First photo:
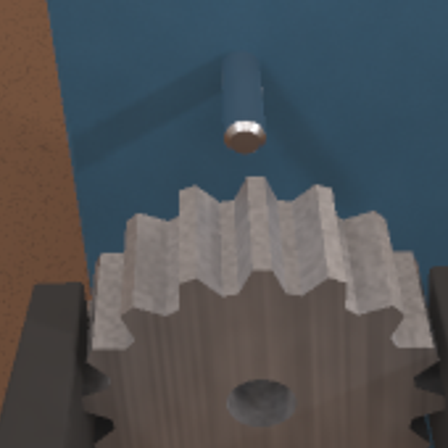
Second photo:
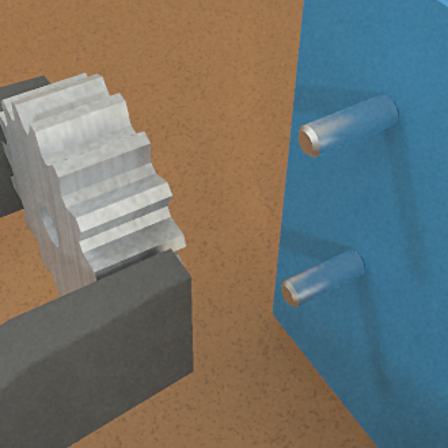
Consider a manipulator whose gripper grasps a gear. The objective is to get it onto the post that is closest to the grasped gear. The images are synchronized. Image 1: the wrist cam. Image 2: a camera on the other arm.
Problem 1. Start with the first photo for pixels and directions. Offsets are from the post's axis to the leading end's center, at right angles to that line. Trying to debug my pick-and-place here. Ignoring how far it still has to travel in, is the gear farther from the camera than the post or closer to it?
Closer
